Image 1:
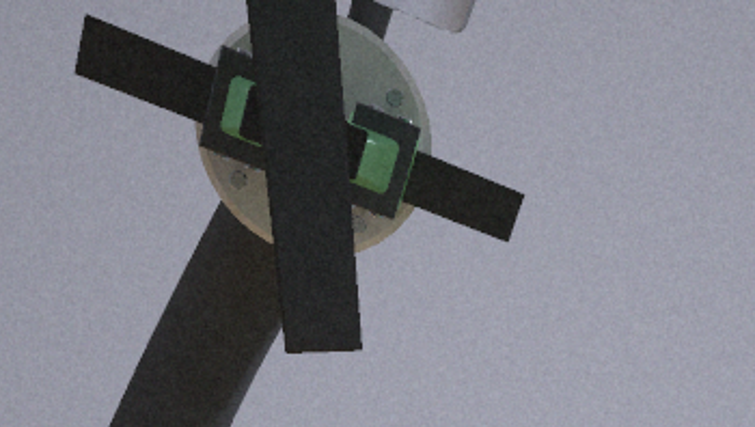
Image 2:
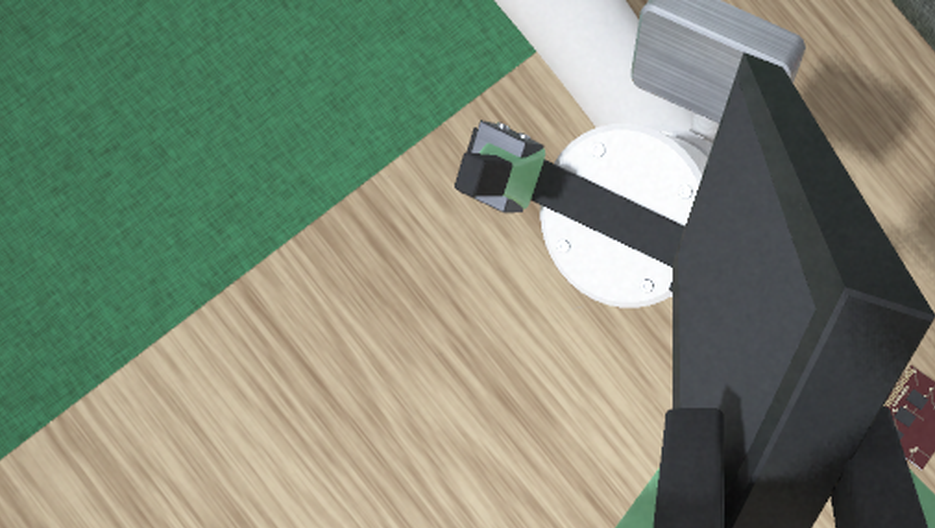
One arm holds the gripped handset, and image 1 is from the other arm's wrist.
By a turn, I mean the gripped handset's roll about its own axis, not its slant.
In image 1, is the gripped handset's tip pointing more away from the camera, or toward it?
Toward

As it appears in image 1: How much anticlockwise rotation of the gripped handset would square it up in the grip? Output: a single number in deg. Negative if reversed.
-20.6

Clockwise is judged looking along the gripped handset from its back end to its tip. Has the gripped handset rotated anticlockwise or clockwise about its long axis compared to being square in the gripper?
Clockwise

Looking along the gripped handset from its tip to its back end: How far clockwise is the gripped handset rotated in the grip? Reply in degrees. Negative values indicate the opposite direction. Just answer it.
-20.6
